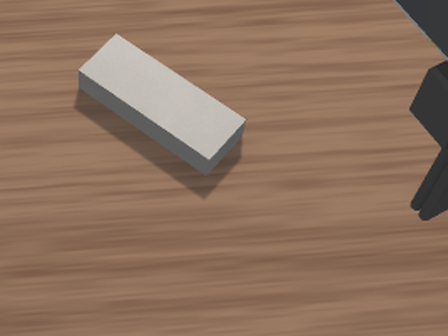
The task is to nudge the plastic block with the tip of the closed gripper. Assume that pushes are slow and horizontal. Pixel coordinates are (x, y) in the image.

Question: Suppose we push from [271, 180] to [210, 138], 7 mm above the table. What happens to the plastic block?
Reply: It slides along with almost no turn.
